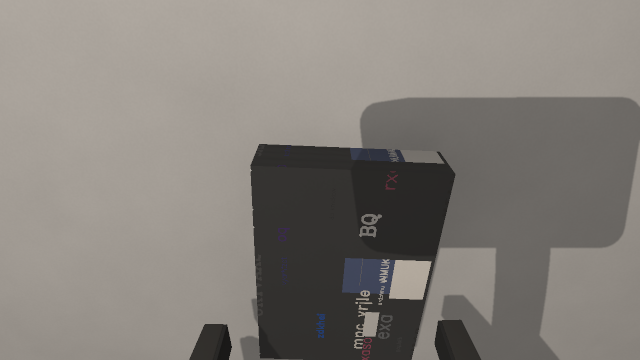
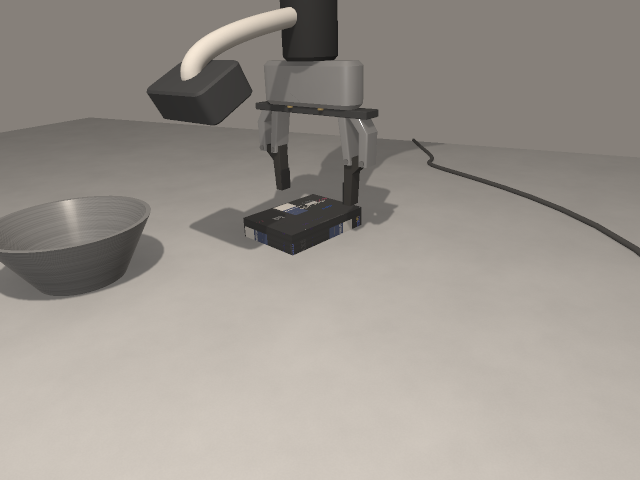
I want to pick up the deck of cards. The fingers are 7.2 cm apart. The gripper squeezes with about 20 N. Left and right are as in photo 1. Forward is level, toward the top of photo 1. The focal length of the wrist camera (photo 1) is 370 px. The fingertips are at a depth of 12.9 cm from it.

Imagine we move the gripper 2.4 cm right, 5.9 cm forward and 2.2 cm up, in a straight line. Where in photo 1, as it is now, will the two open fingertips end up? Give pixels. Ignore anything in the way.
[286, 237] and [610, 230]

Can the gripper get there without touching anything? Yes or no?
Yes
